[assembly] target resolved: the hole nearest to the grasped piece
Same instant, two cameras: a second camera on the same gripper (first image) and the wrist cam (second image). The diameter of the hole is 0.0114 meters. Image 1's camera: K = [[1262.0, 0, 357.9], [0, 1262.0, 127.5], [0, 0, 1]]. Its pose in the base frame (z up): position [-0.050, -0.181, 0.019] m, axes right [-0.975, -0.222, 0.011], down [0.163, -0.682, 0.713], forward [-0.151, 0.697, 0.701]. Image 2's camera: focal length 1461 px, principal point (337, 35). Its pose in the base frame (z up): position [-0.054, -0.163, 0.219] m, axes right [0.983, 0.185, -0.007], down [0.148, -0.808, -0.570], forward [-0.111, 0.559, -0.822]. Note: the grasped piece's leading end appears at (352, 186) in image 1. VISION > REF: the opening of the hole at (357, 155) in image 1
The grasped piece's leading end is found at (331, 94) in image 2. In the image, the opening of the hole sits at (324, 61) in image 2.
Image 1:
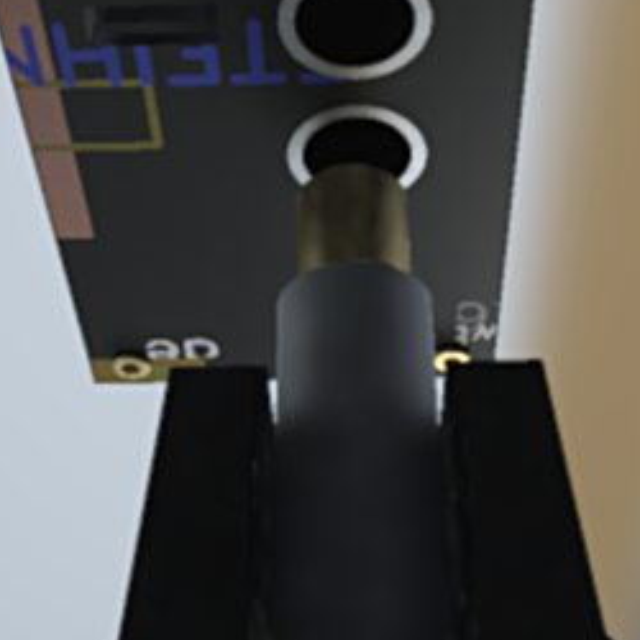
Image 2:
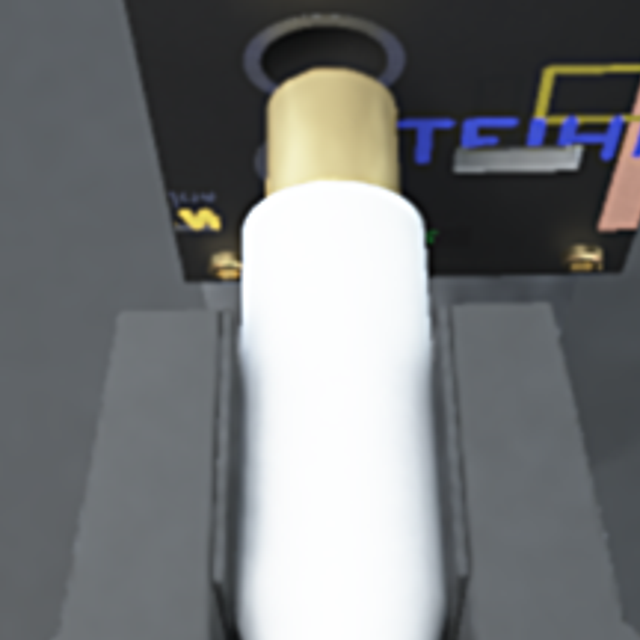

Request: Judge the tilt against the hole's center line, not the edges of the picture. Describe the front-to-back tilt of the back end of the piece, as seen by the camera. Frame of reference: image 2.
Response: Leaning toward the camera
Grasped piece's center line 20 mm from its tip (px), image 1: (355, 362)
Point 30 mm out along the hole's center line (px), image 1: (363, 407)
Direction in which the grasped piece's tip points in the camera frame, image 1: [-0.02, -0.76, 0.65]
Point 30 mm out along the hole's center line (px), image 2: (330, 388)
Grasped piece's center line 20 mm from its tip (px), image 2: (335, 299)
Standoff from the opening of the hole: 4 mm
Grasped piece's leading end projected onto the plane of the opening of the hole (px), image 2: (330, 58)
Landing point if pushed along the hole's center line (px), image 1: (351, 159)
